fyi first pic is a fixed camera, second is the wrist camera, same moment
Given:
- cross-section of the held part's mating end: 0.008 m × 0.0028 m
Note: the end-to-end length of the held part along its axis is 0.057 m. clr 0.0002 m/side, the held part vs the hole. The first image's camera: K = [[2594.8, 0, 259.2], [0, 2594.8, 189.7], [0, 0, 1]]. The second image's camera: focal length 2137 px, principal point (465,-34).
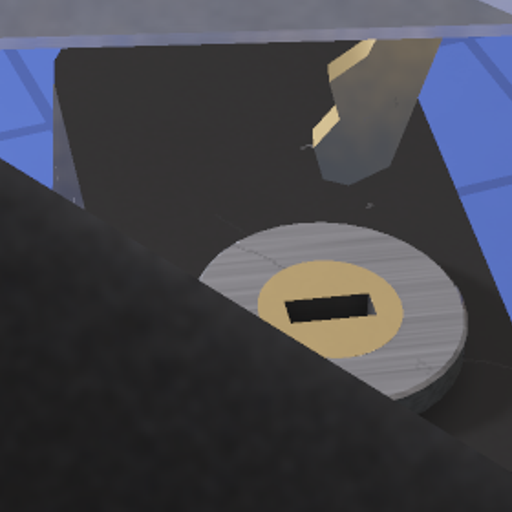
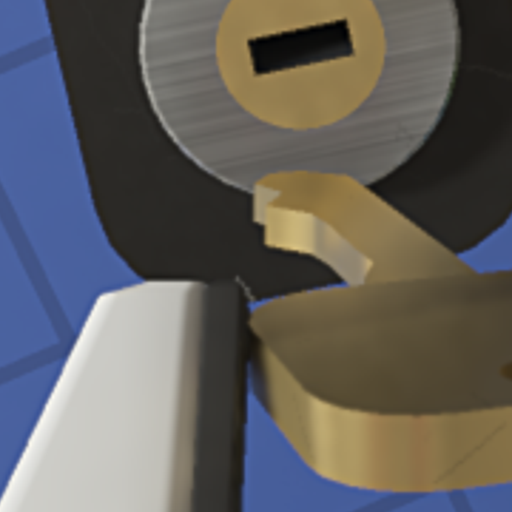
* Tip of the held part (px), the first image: (335,173)
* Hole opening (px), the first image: (330,308)
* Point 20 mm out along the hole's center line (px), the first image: (346,145)
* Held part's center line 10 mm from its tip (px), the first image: (371,83)
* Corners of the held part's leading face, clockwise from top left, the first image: (321,161), (347,167), (348,185), (323,179)
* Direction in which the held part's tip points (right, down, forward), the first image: [-0.30, 0.78, 0.55]
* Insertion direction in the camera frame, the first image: [-0.06, 0.77, 0.63]
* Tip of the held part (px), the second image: (285,190)
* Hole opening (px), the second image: (300,47)
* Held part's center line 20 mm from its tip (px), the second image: (360,254)
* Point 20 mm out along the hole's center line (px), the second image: (302,106)
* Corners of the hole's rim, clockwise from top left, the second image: (246,39), (347,18), (354,55), (254,76)
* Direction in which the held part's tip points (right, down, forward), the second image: [-0.32, -0.11, 0.94]
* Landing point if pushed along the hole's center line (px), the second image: (285,117)
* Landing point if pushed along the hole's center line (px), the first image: (318,350)
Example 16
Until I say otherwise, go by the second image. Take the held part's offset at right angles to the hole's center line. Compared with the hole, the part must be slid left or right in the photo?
Right
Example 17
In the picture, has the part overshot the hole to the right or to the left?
It has overshot to the left.
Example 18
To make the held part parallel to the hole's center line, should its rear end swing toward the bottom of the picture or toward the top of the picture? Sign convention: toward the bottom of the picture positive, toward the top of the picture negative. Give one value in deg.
3.6
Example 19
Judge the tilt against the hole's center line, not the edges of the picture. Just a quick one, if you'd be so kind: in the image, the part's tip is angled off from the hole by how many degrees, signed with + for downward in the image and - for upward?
+3.6°
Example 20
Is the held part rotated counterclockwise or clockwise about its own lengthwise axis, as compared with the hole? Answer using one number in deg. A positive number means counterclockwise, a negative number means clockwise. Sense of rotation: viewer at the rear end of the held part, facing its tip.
-11.1
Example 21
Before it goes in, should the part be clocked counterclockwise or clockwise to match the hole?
counterclockwise
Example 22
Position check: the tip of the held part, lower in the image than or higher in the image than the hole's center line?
Lower
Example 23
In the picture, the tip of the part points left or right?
left
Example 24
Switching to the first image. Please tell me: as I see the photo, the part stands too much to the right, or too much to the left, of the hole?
Too much to the left
